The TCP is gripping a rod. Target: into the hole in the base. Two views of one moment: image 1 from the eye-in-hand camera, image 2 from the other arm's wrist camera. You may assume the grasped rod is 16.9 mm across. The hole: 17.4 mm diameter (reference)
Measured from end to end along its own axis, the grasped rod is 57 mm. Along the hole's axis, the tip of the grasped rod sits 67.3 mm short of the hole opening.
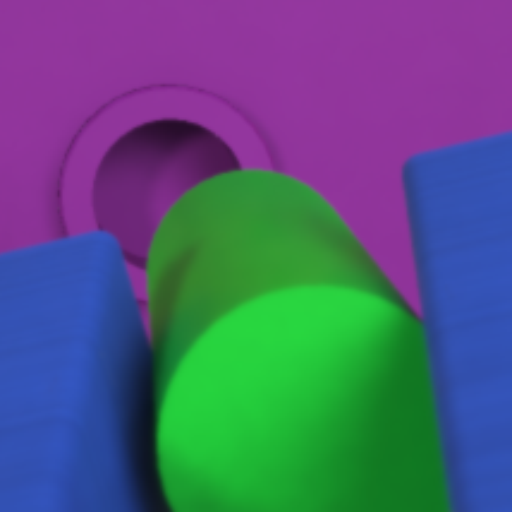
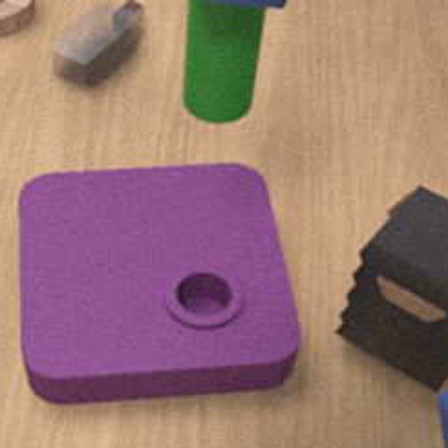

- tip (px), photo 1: (251, 274)
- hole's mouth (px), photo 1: (169, 196)
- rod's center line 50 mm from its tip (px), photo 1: (304, 412)
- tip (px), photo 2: (217, 99)
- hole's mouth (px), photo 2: (203, 293)
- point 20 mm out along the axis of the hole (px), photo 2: (207, 247)
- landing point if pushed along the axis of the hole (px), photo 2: (201, 288)
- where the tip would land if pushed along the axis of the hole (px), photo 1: (187, 190)

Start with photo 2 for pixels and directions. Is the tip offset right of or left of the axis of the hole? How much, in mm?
left, 1 mm

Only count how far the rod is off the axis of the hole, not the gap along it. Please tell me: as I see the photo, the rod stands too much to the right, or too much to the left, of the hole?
Too much to the left

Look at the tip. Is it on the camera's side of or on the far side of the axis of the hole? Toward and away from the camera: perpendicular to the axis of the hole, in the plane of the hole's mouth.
far side

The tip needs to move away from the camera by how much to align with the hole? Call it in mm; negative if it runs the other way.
-2

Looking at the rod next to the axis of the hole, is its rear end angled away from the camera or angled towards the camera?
towards

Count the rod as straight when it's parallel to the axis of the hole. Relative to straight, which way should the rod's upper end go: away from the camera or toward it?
Its upper end should go away from the camera.
